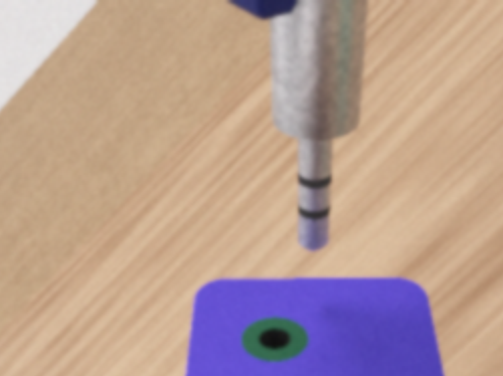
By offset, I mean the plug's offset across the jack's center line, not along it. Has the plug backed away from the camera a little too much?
Yes

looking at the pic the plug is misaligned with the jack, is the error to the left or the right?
to the right

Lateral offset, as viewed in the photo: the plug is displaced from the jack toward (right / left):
Right
